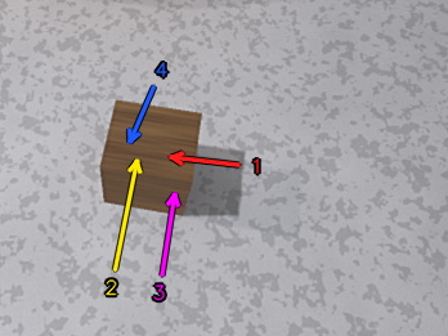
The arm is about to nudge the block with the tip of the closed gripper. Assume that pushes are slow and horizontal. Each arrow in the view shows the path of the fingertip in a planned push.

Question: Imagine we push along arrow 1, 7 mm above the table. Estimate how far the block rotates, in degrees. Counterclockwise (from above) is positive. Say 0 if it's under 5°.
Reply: 29
